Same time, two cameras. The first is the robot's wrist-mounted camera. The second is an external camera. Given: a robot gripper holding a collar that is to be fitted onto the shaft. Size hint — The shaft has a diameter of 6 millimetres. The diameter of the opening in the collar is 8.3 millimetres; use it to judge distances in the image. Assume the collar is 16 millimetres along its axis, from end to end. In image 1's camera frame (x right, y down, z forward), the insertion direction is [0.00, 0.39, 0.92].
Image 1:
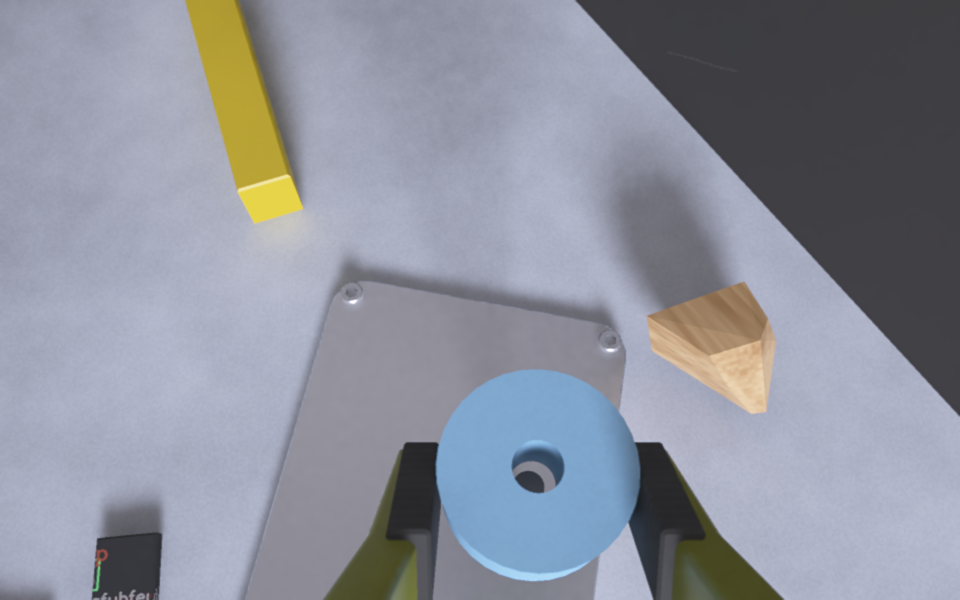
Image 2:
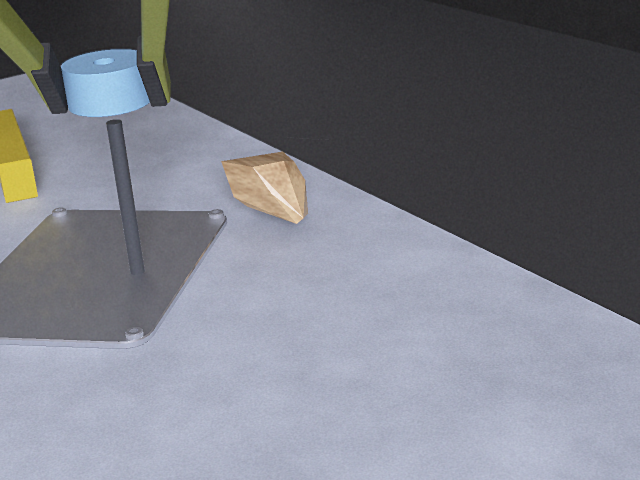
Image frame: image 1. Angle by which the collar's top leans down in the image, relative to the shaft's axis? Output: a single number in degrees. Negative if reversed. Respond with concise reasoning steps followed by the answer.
Leading end at (531, 485)
10 mm back along its center line: (535, 474)
If it were straight, that would be at (535, 474)
The difference has a component of 0.0 px down in the image
At about 6.15 px/mm, that's 0.0 / 6.15 = 0.0 mm
Its top leans asin(0.0 / 10) = 0° that way
So: 0
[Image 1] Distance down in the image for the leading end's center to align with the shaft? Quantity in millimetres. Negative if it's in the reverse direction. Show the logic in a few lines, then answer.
Leading end at (531, 485), shaft at (528, 487)
Gap along the axis ≈ 7.9 mm
Pushed straight on, it lands at (529, 492)
Its miss has a component of 5.6 px down in the image
Scale that way ≈ 5.5 px/mm
Offset = 5.6 / 5.5 = 1.0 mm
So: -1.0
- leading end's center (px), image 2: (110, 103)
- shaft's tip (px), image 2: (113, 121)
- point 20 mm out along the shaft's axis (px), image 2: (105, 71)
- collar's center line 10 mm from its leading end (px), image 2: (106, 77)
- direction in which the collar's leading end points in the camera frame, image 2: [0.08, 0.90, 0.42]
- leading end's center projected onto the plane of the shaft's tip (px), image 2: (113, 122)
